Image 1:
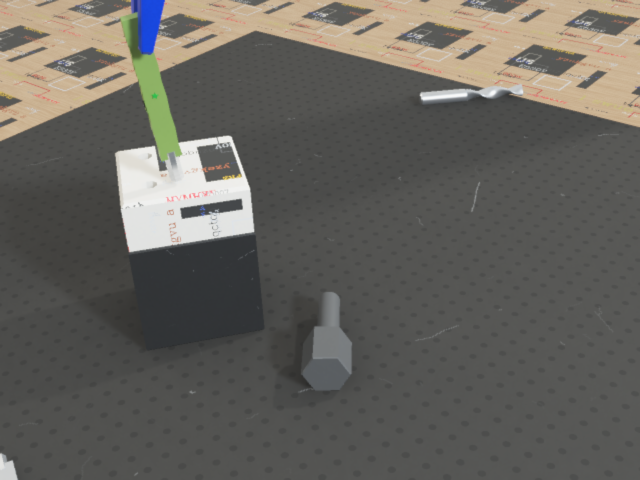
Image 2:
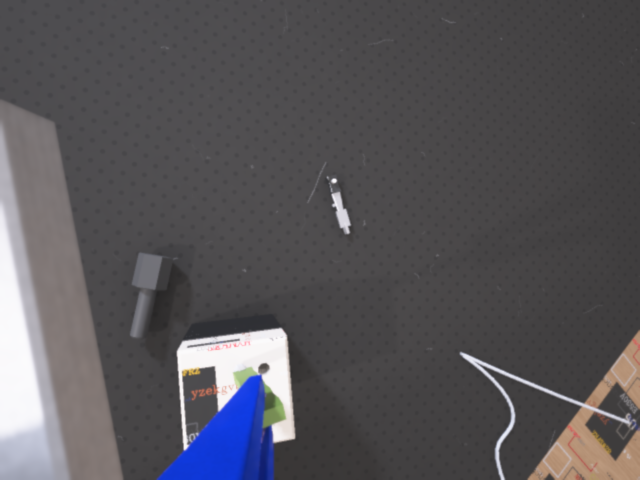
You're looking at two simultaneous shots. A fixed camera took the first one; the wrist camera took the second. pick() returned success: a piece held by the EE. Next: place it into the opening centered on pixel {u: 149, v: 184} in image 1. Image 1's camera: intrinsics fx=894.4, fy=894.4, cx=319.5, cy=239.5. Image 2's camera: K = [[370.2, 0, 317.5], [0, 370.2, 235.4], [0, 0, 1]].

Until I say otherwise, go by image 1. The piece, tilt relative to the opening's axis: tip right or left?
right
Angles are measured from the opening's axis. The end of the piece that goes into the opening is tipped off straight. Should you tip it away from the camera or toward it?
toward
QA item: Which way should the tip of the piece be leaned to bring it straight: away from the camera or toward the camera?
The tip should be leaned 5° toward the camera.
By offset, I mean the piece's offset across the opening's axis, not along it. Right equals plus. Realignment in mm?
-12 mm
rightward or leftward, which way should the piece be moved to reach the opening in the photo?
leftward
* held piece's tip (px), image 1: [177, 177]
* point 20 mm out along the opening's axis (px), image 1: [142, 141]
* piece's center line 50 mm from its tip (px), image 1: [147, 70]
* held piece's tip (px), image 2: [240, 369]
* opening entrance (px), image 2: [264, 369]
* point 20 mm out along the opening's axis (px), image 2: [268, 382]
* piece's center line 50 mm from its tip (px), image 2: [258, 396]
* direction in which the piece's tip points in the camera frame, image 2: [-0.33, 0.15, 0.93]
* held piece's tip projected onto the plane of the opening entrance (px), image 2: [239, 368]
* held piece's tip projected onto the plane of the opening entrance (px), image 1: [178, 183]
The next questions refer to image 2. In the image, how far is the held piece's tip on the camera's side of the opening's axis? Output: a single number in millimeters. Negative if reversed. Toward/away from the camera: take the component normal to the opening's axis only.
3
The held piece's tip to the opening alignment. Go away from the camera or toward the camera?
away
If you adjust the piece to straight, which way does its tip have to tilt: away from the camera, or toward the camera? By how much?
Toward the camera, 4 degrees
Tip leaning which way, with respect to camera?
Away from the camera.
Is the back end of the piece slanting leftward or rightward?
It slants rightward.
